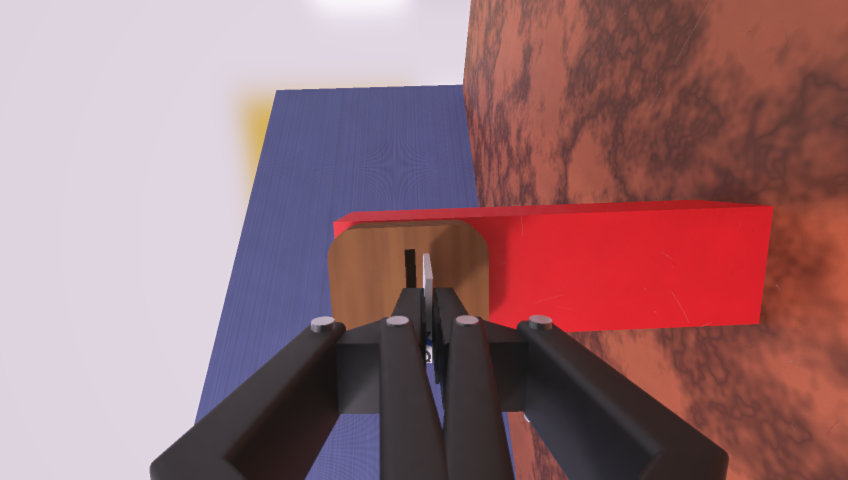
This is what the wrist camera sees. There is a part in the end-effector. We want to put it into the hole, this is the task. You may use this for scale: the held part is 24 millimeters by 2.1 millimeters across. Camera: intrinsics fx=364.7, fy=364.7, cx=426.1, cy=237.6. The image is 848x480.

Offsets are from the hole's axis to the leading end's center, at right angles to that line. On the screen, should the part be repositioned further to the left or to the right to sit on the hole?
It should be repositioned further to the left.
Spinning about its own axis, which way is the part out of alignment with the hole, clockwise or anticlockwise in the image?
It's out clockwise.
